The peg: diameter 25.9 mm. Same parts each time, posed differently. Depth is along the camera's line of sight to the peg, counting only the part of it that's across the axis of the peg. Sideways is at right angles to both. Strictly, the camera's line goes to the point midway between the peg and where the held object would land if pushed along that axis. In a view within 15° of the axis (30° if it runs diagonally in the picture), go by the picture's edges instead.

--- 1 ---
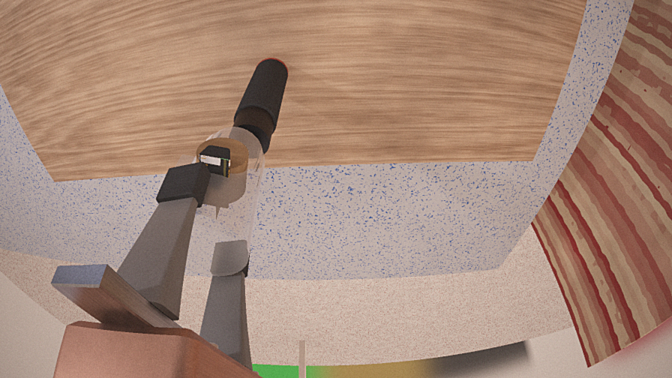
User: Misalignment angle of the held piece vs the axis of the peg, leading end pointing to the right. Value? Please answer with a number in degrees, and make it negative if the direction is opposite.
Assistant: 2
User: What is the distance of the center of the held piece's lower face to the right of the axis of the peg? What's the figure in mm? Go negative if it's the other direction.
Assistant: -6
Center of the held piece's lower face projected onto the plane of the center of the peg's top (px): [239, 139]
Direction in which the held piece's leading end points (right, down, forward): [-0.01, -0.66, 0.75]

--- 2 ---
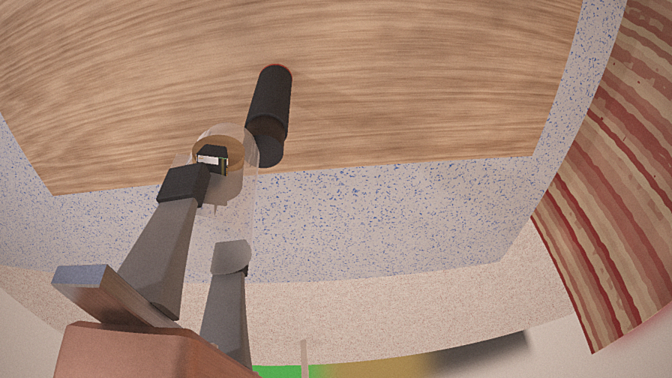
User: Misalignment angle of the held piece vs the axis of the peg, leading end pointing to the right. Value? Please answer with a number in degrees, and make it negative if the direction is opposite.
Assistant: 0
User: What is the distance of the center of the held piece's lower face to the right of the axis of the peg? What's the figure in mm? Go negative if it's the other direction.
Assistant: -20
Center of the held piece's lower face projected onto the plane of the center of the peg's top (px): [231, 140]
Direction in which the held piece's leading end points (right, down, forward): [-0.07, -0.70, 0.71]

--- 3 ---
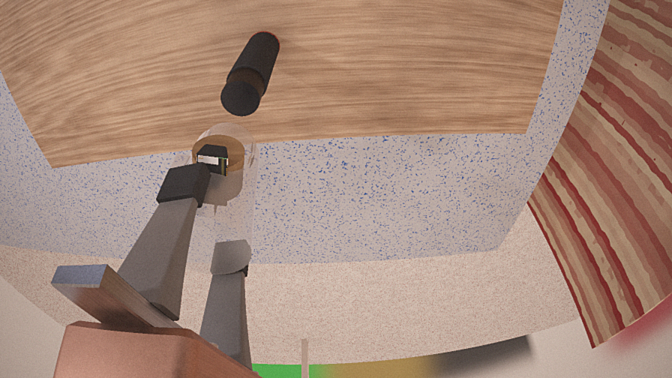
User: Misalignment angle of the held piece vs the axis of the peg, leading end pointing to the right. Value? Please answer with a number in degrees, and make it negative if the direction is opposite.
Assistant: -1
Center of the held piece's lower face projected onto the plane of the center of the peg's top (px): [239, 117]
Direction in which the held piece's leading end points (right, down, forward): [-0.07, -0.70, 0.71]

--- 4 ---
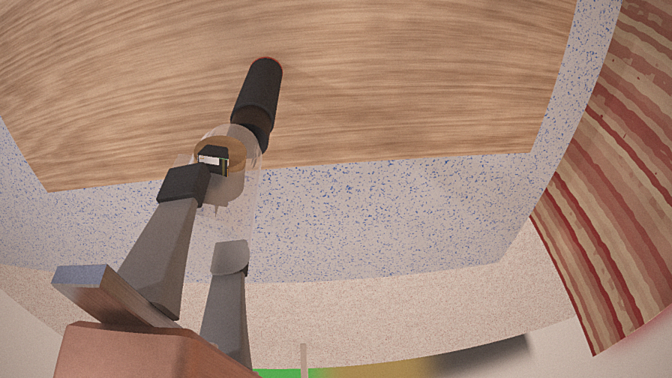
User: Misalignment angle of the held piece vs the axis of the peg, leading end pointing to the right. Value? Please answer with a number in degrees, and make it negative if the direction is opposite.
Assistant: 2
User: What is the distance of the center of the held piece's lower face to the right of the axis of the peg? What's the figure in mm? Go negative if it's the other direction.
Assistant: -7
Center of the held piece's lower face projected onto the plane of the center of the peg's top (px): [234, 141]
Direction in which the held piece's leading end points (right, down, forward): [-0.04, -0.69, 0.72]

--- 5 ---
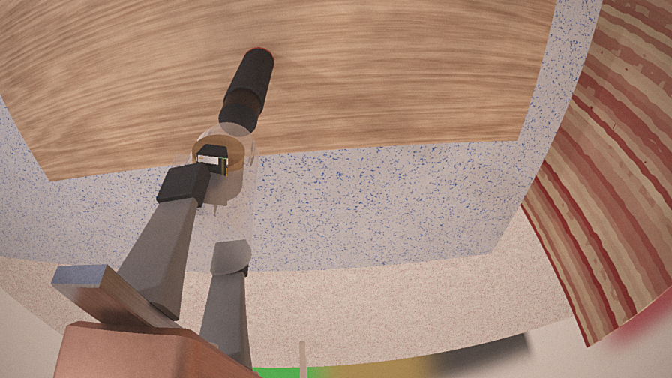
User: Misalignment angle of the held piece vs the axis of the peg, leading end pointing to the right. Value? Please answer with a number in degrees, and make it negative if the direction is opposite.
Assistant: 0
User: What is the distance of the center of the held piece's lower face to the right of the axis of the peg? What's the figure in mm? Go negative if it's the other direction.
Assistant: 0
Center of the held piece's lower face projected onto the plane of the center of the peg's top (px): [237, 120]
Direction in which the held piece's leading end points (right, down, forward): [-0.07, -0.70, 0.71]

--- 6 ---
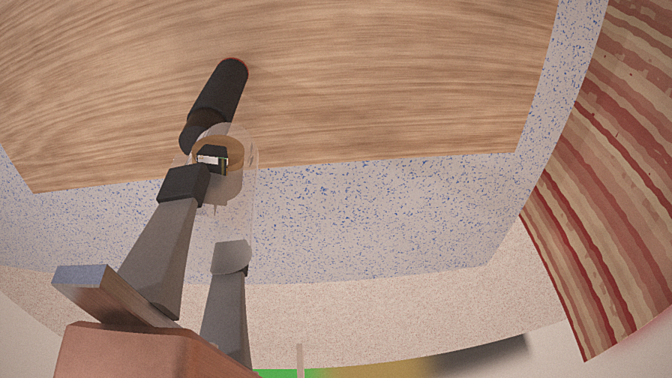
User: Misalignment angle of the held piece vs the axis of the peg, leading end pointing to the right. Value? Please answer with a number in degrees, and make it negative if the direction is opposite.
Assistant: 0
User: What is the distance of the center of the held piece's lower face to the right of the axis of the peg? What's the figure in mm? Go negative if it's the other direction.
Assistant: 17
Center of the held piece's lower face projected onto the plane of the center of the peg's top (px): [229, 144]
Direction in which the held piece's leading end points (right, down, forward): [-0.08, -0.70, 0.71]

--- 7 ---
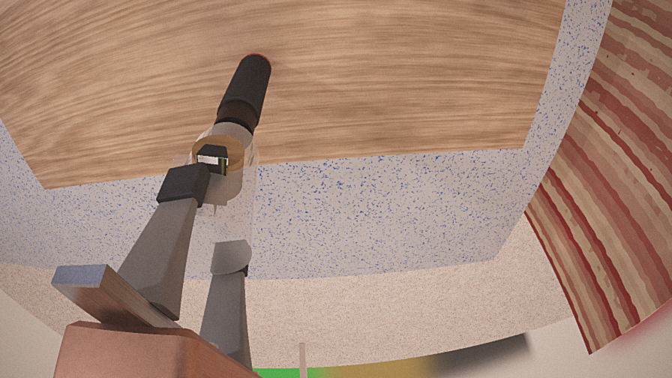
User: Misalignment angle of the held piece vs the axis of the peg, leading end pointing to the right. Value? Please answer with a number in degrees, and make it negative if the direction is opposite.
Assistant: 0
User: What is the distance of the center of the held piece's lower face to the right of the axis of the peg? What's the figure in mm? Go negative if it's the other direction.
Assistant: 0
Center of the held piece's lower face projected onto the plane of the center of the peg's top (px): [232, 134]
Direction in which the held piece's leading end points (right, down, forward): [-0.08, -0.70, 0.71]

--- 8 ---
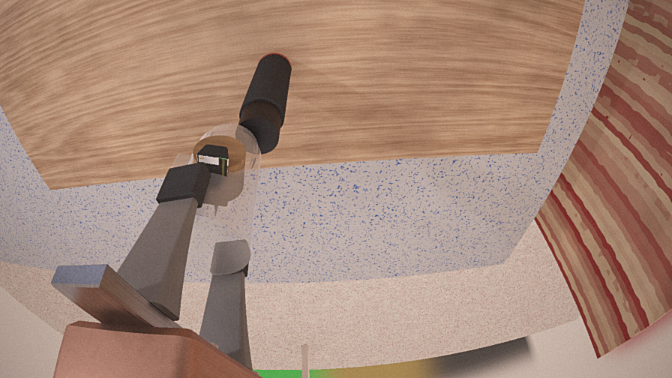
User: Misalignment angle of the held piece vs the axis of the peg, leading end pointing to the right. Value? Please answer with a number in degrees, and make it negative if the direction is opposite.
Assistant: 1
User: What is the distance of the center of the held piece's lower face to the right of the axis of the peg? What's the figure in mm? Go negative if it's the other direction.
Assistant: -13
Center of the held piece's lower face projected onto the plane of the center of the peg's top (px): [233, 141]
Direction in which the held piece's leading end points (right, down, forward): [-0.05, -0.69, 0.72]
